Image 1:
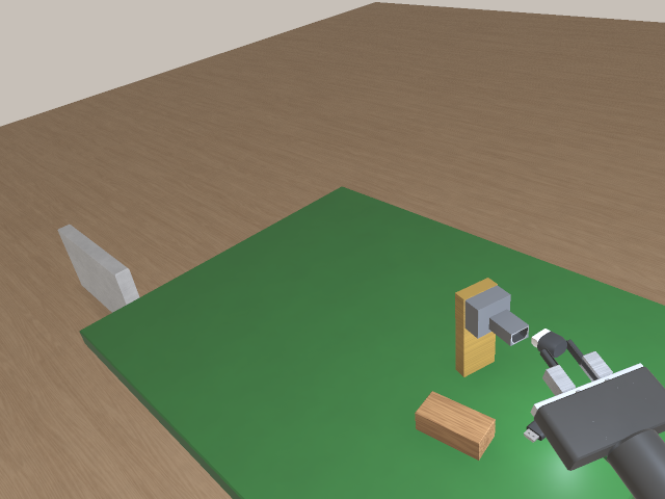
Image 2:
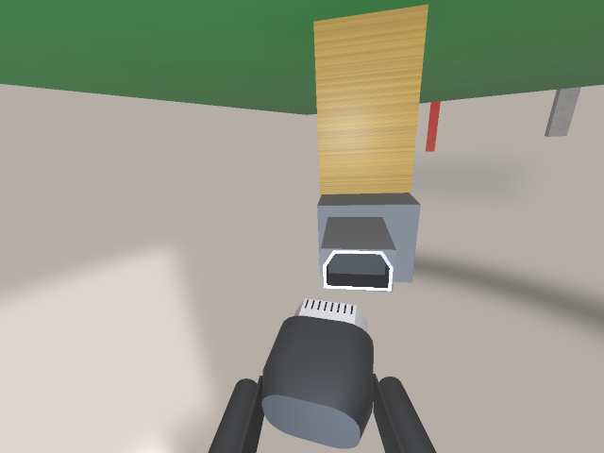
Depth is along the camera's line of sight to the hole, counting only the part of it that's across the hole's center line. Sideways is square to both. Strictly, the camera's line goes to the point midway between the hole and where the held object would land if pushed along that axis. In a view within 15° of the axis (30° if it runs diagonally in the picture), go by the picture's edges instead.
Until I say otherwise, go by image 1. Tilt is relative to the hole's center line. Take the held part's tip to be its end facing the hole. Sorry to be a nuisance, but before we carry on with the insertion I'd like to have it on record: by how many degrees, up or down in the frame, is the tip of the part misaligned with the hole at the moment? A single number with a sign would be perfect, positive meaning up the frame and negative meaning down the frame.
-8.4°

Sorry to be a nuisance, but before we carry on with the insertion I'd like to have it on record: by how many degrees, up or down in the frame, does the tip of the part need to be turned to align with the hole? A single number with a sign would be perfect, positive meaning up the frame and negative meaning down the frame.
+8.4°

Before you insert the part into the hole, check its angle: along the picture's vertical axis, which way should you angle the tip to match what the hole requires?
Up

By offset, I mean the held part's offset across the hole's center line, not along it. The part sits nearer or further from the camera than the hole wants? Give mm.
Further, 0.8 mm.

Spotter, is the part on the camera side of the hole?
No

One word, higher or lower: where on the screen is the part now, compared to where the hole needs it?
higher

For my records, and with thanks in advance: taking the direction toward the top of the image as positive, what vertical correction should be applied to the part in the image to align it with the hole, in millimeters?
-10.4 mm

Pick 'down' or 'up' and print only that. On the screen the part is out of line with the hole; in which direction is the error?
up
